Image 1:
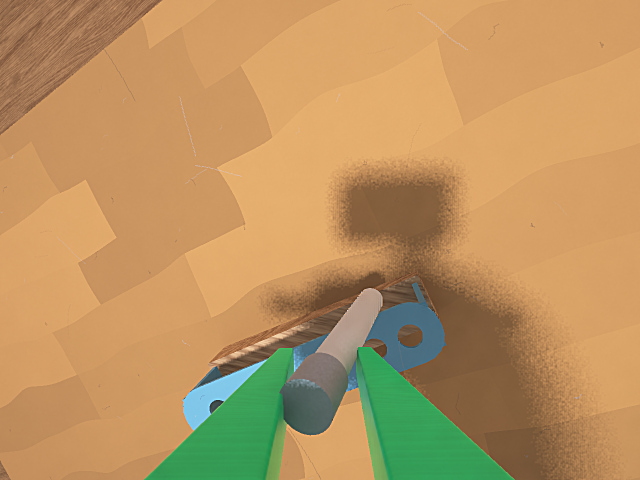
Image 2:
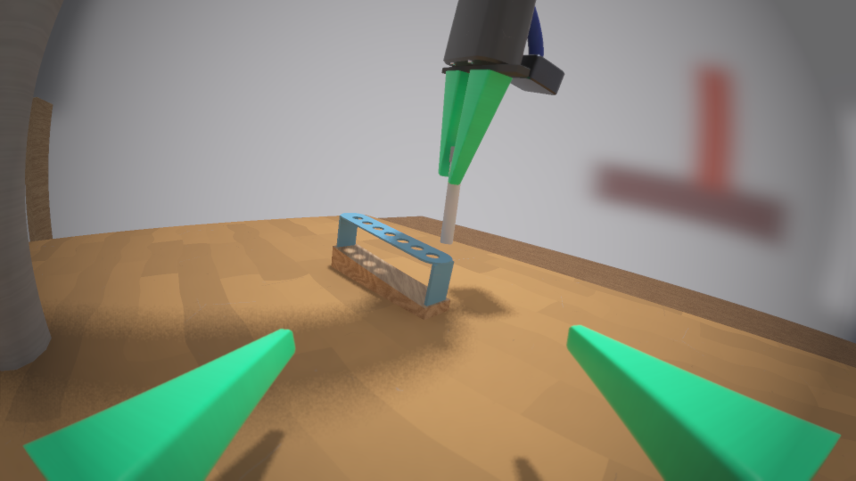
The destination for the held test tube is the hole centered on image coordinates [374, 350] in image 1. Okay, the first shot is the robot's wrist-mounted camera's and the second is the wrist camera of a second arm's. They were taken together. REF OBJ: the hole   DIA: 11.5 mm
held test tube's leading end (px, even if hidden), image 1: [371, 299]
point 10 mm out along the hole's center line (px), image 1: [374, 360]
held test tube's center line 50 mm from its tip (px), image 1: [342, 346]
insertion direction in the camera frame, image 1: [0.16, -0.14, 0.98]
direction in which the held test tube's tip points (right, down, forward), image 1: [0.32, -0.13, 0.94]
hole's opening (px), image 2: [417, 247]
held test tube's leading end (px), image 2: [446, 243]
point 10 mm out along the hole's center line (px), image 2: [419, 236]
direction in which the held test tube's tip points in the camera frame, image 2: [-0.13, 0.98, 0.14]
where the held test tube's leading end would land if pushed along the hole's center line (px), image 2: [445, 248]
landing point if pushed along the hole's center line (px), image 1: [371, 296]
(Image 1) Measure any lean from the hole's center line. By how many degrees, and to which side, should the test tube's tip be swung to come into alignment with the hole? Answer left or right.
9.3 degrees, left
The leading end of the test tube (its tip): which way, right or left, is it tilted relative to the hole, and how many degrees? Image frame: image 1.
Right, 9.3°
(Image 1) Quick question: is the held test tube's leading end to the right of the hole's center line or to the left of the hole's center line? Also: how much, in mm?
left, 2.1 mm
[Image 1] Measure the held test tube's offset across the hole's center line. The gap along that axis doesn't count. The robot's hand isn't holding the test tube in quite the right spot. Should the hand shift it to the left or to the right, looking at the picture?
It should shift it to the right.
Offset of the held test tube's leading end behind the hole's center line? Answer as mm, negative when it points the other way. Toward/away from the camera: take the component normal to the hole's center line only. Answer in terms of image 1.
-26.0
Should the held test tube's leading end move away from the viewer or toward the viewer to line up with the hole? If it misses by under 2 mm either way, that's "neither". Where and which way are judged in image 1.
away
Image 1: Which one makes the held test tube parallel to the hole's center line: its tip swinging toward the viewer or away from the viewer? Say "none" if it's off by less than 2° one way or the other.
none
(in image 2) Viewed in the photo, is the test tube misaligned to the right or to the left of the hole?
Right
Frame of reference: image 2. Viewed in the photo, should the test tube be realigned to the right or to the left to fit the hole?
Left
